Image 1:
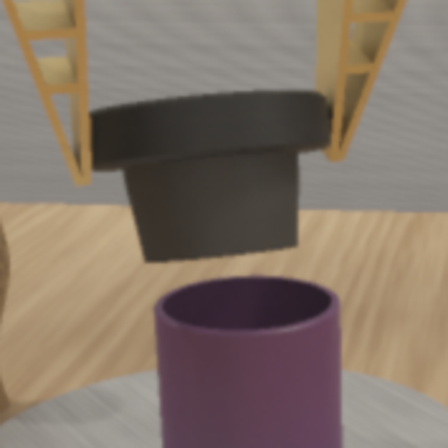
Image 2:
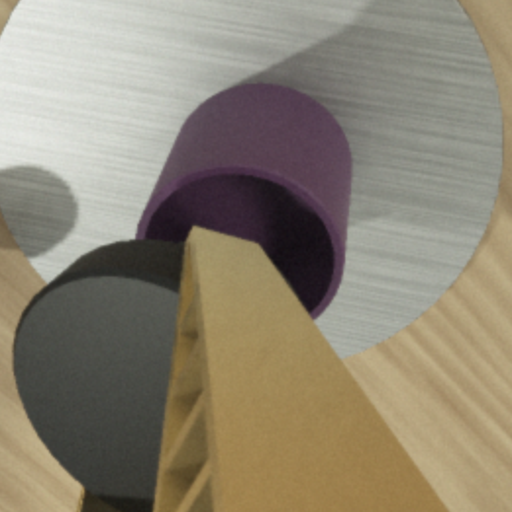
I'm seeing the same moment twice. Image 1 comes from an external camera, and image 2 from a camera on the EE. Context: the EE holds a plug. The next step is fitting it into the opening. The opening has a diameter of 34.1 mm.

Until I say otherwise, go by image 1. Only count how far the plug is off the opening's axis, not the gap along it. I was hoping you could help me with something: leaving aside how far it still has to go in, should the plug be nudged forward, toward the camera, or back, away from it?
back
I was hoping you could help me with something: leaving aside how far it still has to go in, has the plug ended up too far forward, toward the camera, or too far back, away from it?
forward
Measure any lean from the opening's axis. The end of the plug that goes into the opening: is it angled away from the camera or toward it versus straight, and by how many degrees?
Toward the camera, 14°
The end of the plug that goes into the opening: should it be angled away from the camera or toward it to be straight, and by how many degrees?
Away from the camera, 14°
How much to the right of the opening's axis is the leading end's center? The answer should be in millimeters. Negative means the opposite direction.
-4.7
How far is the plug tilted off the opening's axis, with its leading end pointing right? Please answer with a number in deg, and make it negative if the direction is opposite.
4
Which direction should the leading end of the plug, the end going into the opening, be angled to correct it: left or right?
left
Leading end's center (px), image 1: (222, 254)
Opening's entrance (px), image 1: (247, 302)
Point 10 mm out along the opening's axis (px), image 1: (245, 254)
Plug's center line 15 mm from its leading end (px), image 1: (213, 178)
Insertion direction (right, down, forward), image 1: [0.00, 0.95, 0.32]
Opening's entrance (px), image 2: (236, 260)
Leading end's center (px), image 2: (221, 317)
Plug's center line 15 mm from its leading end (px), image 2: (185, 362)
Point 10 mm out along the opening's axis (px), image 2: (228, 292)
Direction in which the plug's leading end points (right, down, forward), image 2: [0.44, -0.52, 0.73]
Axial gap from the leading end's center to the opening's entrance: 10.7 mm
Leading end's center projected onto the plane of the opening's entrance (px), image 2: (230, 283)
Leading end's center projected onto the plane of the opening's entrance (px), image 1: (224, 306)
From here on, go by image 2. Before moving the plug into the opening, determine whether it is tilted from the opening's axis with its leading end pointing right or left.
Right
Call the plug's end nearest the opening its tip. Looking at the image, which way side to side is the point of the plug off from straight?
Right
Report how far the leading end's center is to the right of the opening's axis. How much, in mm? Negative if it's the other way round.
-0.1
